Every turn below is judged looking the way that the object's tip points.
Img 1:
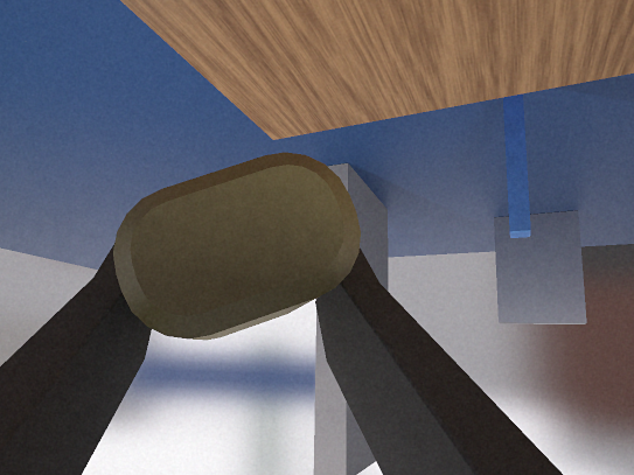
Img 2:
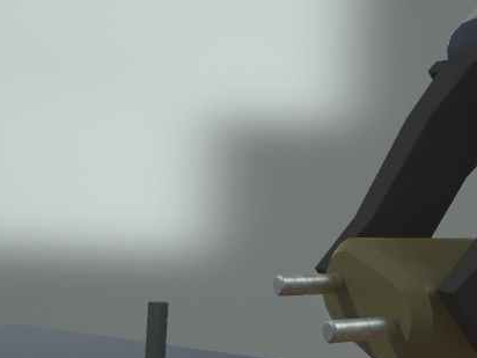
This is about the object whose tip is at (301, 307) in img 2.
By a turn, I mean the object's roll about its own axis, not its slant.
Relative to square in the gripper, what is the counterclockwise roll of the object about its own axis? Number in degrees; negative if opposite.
20
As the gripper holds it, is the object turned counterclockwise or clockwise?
Counterclockwise
